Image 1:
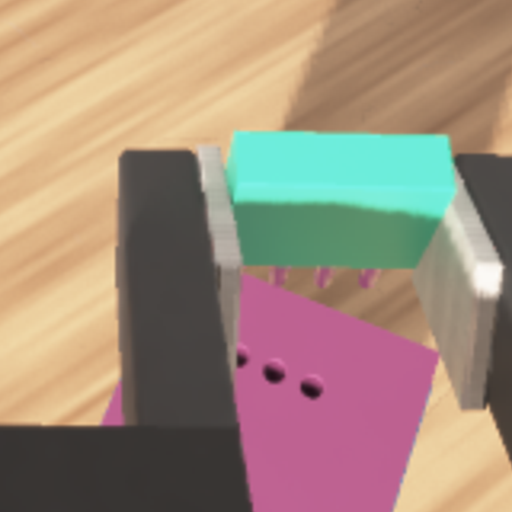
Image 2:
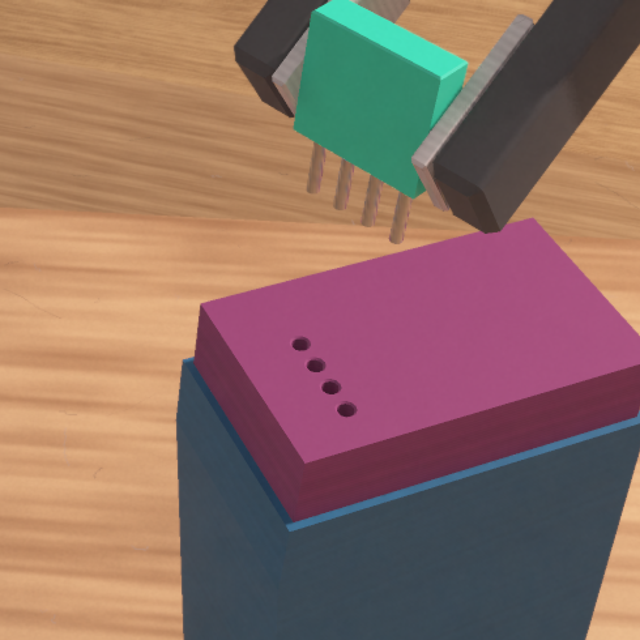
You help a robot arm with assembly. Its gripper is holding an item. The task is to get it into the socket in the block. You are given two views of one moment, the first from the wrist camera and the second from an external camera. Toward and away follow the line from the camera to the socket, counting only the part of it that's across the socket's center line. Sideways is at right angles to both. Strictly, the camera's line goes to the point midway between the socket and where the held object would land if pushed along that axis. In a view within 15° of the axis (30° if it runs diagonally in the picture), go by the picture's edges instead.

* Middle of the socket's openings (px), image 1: [256, 363]
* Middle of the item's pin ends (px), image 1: [299, 278]
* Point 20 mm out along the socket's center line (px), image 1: [275, 302]
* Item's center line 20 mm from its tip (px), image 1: [328, 203]
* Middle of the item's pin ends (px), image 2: [353, 214]
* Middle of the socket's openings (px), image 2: [322, 375]
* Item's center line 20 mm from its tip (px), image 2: [376, 99]
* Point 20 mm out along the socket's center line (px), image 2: [341, 281]
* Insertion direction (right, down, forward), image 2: [-0.04, 0.71, 0.70]
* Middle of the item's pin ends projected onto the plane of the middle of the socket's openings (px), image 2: [324, 366]
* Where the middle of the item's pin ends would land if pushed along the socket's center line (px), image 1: [266, 377]

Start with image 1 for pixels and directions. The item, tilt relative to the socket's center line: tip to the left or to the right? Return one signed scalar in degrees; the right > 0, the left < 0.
-1

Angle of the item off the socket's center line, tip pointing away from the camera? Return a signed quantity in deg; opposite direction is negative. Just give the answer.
1

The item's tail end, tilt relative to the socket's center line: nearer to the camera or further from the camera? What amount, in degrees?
Nearer, 1 degree

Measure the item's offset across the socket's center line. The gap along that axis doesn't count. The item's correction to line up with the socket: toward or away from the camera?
Away

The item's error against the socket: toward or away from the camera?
Toward

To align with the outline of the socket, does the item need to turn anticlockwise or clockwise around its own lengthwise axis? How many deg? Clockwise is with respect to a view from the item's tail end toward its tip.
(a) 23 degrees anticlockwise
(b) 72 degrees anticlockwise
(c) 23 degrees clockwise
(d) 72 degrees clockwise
c
